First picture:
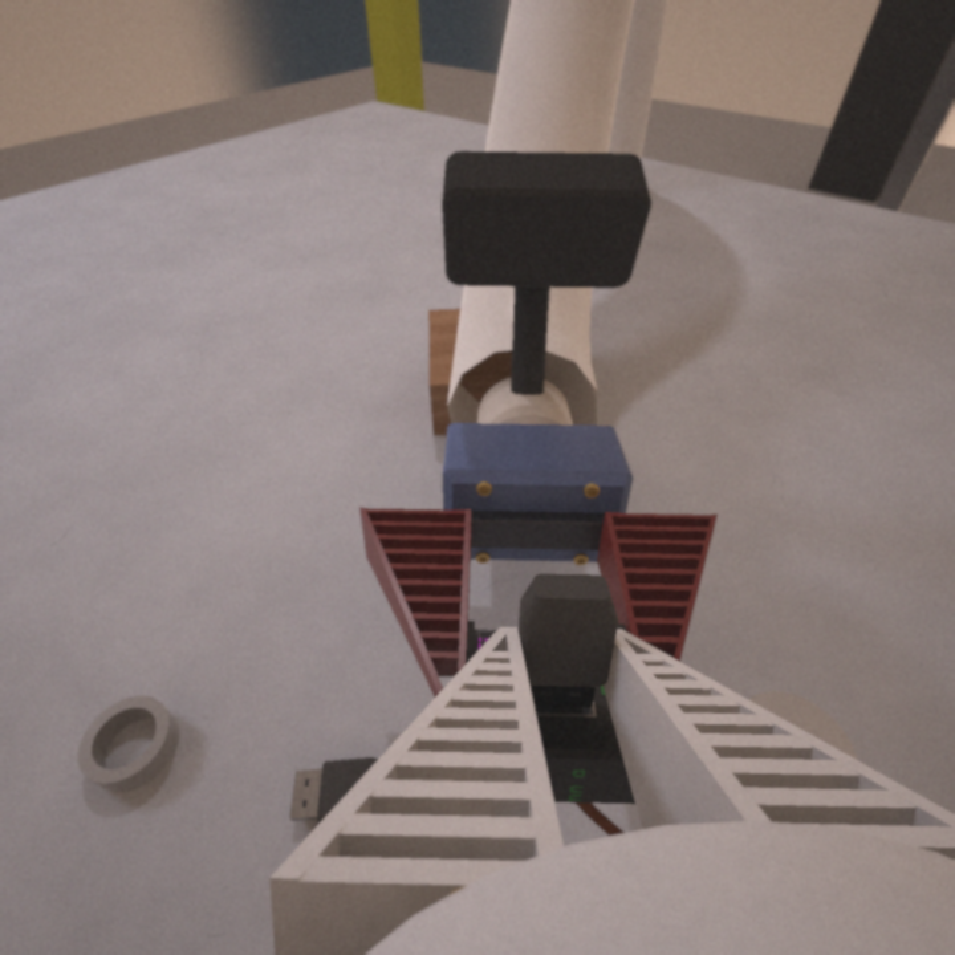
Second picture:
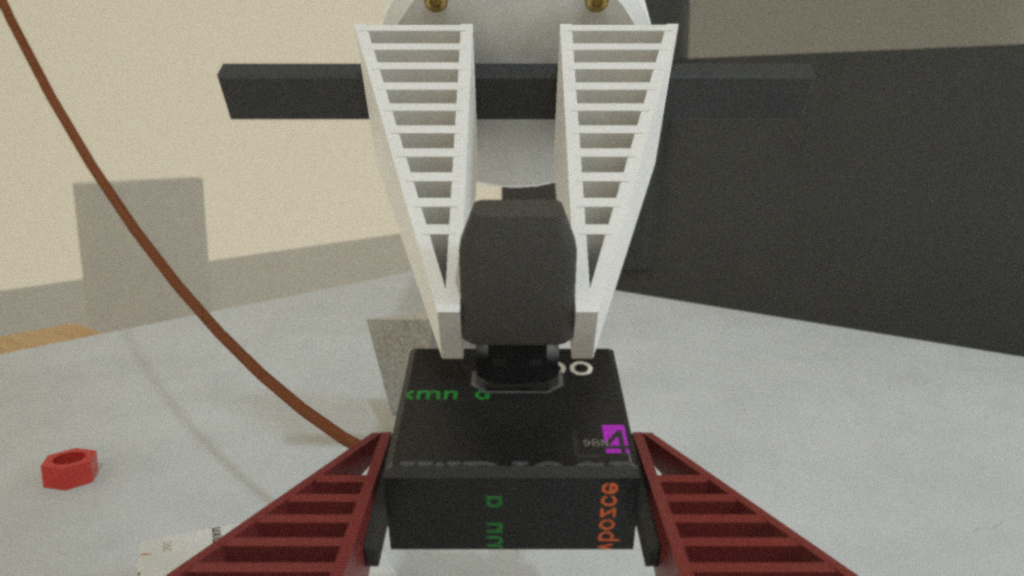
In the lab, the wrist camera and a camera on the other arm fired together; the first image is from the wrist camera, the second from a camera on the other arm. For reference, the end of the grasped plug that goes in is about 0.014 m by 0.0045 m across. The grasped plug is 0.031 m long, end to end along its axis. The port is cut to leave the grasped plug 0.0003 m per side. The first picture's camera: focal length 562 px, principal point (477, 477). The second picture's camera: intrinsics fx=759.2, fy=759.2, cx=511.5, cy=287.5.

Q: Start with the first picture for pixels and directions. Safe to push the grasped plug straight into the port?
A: Yes. It's lined up and straight, so guide it straight in.
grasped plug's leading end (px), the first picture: (557, 698)
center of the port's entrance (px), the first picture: (556, 703)
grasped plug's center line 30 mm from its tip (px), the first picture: (570, 590)
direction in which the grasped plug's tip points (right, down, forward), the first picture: [-0.01, 0.87, 0.49]
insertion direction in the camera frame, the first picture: [-0.01, 0.87, 0.49]
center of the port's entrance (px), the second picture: (517, 382)
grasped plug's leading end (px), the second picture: (517, 375)
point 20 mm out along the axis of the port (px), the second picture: (517, 280)
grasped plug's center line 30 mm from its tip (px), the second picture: (517, 214)
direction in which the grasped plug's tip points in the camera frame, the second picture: [0.00, 0.88, 0.47]
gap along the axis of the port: 1.4 mm
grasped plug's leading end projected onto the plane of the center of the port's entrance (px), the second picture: (517, 382)
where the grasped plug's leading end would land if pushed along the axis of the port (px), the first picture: (556, 703)
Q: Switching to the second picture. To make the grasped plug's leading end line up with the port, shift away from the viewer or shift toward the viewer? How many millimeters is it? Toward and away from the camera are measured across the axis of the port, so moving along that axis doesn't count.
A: 0.0 mm
